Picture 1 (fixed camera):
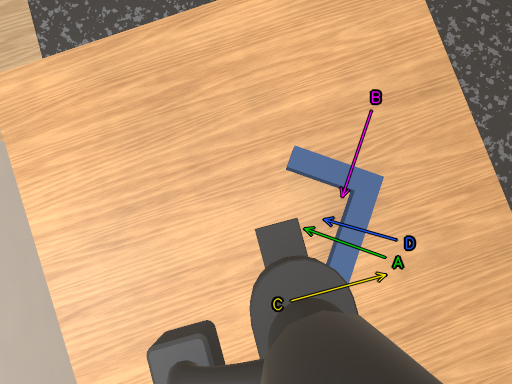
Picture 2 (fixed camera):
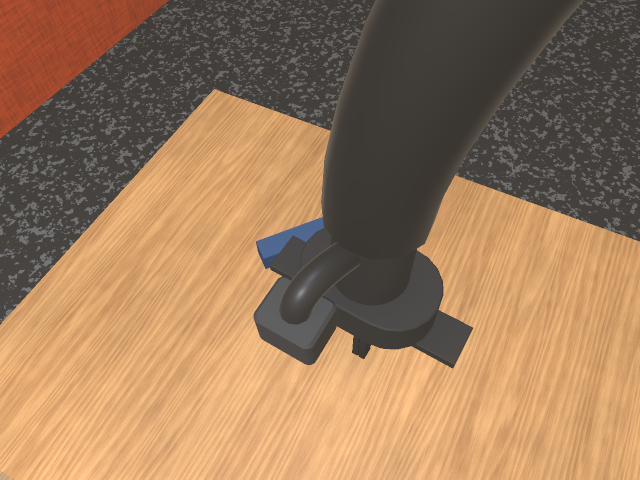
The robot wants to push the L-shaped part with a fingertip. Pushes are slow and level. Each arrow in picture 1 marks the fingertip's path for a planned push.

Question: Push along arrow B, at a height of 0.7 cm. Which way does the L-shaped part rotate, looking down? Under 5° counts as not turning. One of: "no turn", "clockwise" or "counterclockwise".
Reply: no turn
